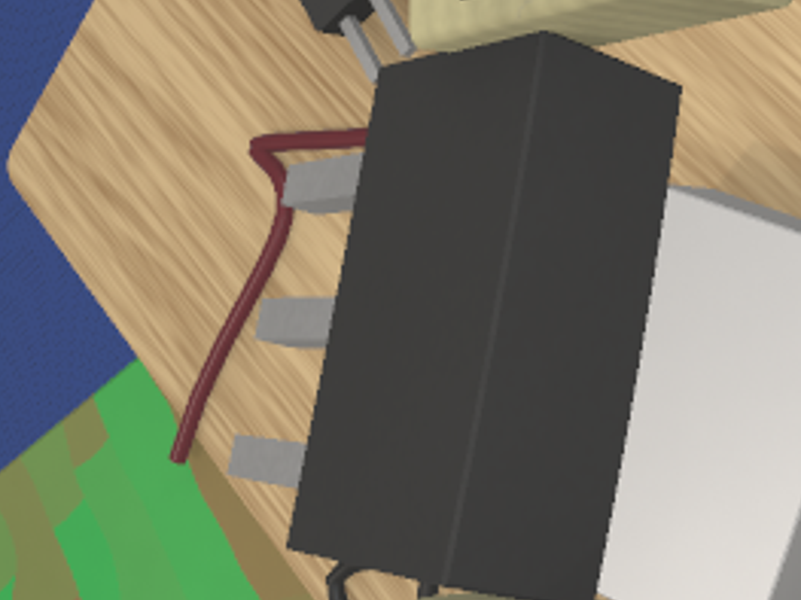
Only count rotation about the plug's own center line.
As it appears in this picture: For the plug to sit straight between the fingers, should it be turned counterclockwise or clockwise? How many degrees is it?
Counterclockwise, 13 degrees
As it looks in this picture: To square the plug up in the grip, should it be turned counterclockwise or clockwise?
Counterclockwise
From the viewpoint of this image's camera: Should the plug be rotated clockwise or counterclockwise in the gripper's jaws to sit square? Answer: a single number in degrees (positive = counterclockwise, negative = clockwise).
13
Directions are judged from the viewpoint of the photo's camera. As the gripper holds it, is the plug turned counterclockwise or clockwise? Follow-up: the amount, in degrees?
Clockwise, 13 degrees
